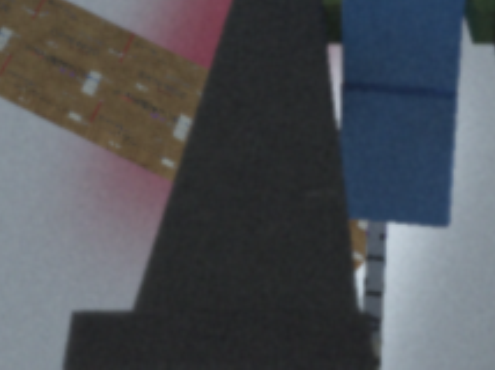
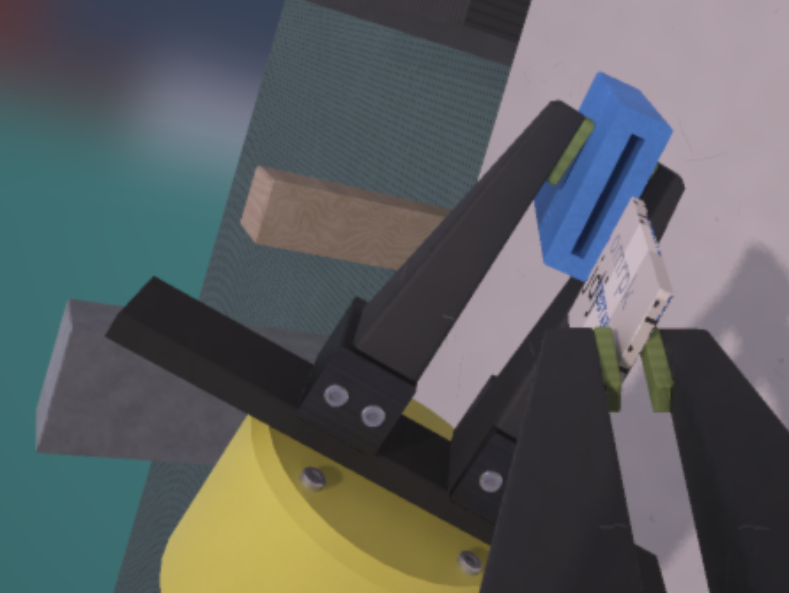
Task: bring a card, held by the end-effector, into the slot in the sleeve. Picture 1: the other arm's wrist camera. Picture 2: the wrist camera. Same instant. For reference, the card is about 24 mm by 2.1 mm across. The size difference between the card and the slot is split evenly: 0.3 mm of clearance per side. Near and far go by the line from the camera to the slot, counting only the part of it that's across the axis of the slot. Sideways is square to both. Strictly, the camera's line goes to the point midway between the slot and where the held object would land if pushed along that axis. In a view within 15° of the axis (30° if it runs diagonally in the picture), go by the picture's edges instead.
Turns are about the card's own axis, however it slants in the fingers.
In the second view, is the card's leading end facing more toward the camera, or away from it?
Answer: Away
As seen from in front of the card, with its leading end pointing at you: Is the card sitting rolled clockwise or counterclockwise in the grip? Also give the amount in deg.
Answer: Counterclockwise, 25°
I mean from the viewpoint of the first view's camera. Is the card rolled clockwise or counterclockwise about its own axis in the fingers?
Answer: Counterclockwise
